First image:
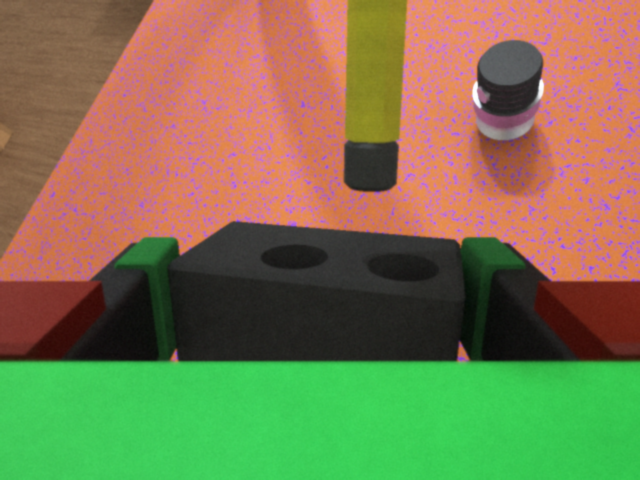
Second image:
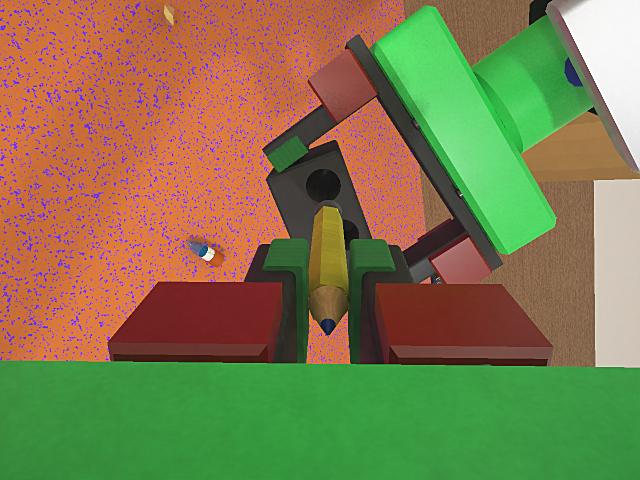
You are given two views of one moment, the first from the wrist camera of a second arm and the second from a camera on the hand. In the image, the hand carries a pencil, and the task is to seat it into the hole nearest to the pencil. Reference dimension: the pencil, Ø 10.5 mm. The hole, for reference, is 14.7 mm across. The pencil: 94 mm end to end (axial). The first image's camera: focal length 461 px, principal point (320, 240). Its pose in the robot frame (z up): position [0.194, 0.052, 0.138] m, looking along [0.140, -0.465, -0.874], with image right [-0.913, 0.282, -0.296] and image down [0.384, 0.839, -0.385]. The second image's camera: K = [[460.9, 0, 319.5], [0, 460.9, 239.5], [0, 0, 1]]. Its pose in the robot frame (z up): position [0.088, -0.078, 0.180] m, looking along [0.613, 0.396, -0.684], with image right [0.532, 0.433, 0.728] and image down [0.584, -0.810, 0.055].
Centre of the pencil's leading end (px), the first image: (369, 187)
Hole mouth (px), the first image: (402, 266)
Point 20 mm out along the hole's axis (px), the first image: (409, 169)
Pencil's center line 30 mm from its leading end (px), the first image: (376, 20)
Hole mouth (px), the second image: (323, 186)
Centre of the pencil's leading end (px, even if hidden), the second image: (328, 212)
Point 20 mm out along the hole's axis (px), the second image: (322, 196)
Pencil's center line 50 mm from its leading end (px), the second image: (328, 256)
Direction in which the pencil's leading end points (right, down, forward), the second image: [0.02, -0.31, 0.95]
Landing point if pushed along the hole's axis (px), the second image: (328, 202)
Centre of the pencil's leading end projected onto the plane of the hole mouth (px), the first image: (367, 262)
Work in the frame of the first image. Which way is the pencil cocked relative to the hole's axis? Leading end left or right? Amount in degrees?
0°
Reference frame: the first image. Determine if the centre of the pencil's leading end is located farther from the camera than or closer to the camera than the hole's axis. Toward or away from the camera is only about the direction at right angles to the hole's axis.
Farther
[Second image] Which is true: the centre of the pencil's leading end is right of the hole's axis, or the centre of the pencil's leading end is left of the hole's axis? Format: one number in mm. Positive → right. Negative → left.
2.3
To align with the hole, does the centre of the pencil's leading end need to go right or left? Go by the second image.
Left
